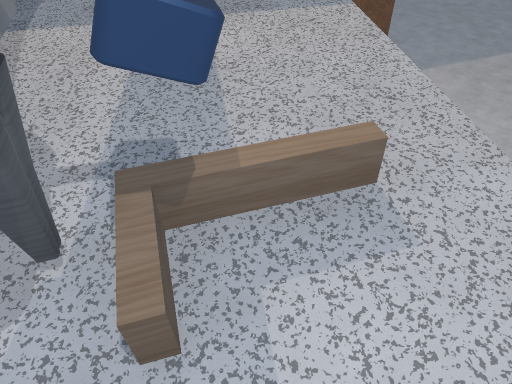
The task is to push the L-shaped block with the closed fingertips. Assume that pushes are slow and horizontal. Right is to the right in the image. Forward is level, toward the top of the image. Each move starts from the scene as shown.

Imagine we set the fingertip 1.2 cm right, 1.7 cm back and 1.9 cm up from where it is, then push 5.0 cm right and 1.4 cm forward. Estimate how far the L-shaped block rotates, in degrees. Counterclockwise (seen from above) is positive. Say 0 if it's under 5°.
6

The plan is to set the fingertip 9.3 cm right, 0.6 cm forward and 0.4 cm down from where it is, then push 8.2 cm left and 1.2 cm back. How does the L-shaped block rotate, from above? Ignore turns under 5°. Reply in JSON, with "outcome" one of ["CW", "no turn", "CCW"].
{"outcome": "CW"}

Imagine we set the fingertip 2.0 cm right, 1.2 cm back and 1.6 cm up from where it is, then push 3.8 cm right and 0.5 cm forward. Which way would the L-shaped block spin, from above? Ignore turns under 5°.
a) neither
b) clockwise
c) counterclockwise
c

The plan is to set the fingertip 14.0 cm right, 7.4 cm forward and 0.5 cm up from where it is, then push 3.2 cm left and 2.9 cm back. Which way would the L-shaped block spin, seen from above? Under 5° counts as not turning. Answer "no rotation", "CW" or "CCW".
CW

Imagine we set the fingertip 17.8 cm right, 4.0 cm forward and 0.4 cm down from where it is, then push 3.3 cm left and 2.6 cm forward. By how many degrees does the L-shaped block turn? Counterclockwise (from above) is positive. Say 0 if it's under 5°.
15

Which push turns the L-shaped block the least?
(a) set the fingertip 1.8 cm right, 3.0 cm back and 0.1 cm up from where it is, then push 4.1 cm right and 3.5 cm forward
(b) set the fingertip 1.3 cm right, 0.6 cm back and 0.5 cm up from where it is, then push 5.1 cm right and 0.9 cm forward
(a)
